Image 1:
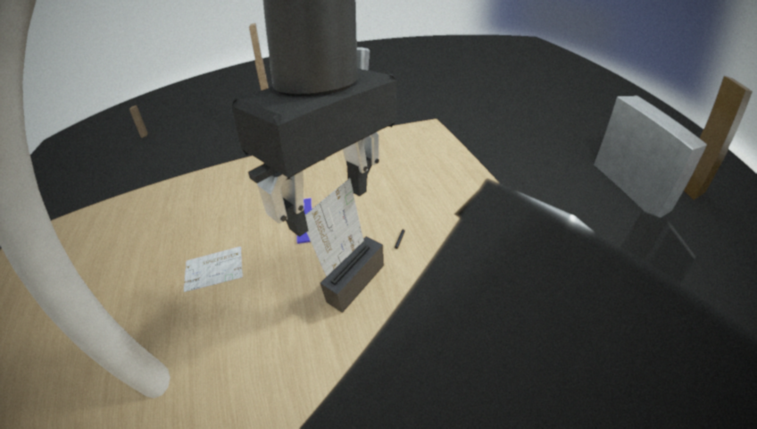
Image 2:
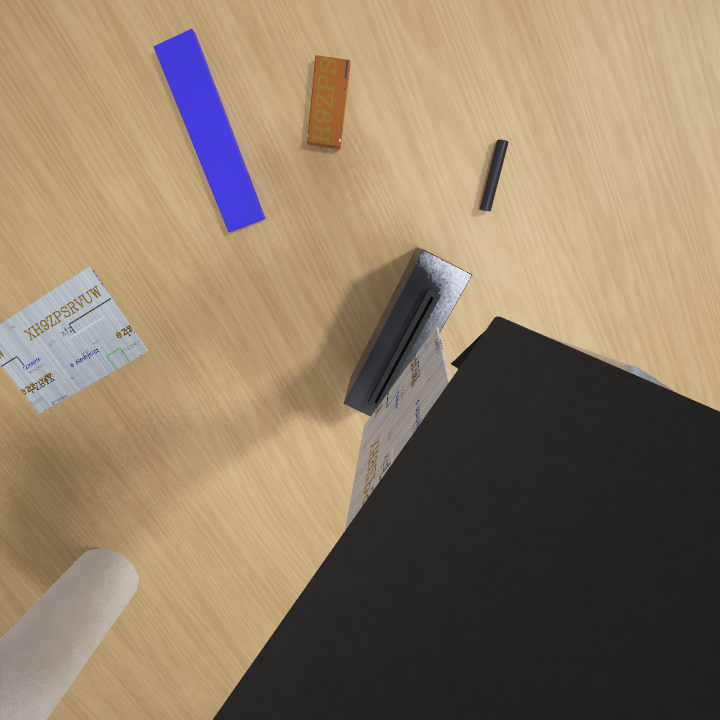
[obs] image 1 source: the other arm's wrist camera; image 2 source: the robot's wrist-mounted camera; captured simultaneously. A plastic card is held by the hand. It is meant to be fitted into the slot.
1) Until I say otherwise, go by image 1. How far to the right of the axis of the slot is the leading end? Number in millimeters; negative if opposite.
-4
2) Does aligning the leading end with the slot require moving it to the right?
yes
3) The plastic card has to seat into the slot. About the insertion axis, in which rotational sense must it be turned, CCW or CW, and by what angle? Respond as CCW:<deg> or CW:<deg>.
CCW:6
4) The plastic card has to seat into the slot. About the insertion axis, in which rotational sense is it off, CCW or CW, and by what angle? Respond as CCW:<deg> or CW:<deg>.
CW:6
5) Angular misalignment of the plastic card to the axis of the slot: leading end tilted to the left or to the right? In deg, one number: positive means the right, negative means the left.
4
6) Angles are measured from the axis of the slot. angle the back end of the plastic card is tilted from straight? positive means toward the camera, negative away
+5°
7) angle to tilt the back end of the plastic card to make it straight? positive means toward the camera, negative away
-5°
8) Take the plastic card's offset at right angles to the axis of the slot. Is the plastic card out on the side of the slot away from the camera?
No
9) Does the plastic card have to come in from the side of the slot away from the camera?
No
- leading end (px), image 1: [345, 257]
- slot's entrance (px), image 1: [350, 262]
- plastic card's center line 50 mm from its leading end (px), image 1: [335, 226]
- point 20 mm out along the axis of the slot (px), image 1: [348, 250]
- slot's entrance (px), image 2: [402, 352]
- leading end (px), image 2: [398, 379]
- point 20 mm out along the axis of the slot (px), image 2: [404, 365]
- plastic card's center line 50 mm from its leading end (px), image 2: [395, 450]
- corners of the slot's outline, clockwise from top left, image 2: [430, 298], [432, 299], [377, 402], [374, 400]
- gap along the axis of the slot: 16 mm
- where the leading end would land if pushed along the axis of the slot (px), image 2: [397, 367]
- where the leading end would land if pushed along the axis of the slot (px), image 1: [347, 267]
